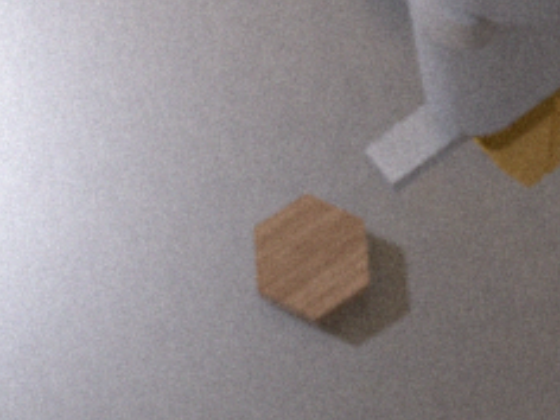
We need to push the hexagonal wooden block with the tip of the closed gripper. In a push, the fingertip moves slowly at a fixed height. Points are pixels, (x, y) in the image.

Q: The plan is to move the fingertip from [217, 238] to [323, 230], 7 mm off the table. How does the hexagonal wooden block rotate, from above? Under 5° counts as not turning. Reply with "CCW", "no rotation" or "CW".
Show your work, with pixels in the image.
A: In the image, it goes mostly right.
The center of mass is at [312, 259].
The push's line passes above the center of mass.
Pushing right, above the center of mass, turns it clockwise.
Answer: CW
